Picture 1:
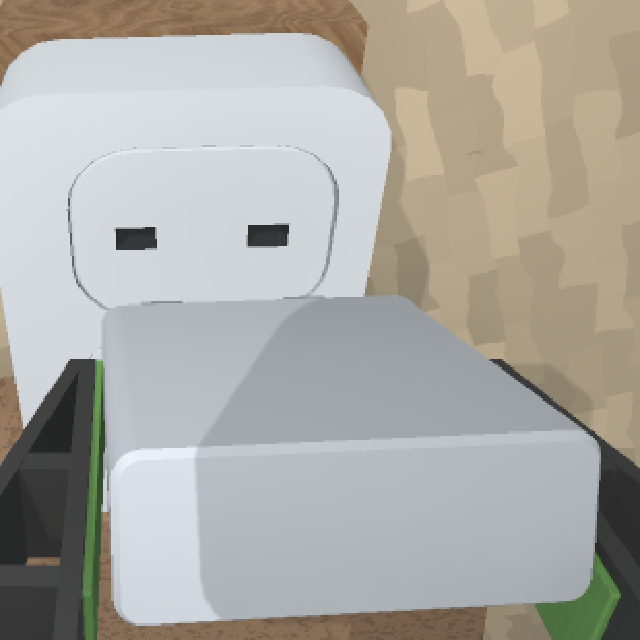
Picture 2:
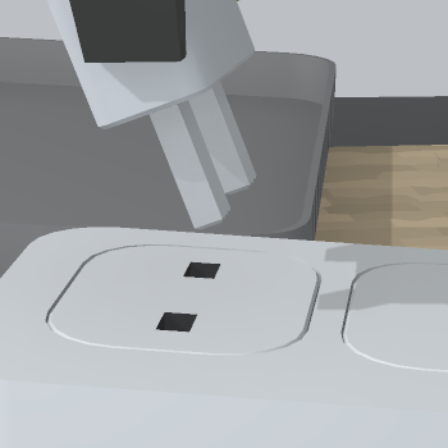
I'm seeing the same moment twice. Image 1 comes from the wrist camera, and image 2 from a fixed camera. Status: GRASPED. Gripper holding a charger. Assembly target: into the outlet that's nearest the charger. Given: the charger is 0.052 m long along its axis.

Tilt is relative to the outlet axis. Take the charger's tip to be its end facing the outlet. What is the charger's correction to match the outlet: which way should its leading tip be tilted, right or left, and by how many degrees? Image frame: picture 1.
Right, 8 degrees

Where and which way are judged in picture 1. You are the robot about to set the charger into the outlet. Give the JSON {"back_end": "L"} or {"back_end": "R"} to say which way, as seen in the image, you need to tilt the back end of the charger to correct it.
{"back_end": "L"}

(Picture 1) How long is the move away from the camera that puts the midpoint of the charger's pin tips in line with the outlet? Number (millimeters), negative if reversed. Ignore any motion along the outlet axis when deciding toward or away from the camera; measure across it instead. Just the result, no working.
-5.1

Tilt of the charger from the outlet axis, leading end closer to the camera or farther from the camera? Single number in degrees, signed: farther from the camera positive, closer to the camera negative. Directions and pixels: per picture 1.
+23

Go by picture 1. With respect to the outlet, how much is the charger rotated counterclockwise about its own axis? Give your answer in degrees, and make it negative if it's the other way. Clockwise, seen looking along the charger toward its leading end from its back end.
-1

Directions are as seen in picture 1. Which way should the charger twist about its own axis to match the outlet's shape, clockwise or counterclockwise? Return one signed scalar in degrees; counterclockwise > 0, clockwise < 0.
+1
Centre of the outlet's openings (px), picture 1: [201, 237]
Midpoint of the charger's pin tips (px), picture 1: [232, 310]
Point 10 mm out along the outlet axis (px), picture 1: [207, 277]
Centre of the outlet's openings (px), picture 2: [190, 294]
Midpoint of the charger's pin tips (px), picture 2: [228, 204]
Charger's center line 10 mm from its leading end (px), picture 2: [202, 137]
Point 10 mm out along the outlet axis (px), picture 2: [191, 226]
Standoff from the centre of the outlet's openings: 12.6 mm
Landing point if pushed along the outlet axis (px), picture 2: [226, 288]
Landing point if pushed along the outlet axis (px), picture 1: [222, 258]

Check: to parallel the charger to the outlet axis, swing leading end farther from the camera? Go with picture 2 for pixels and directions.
Yes
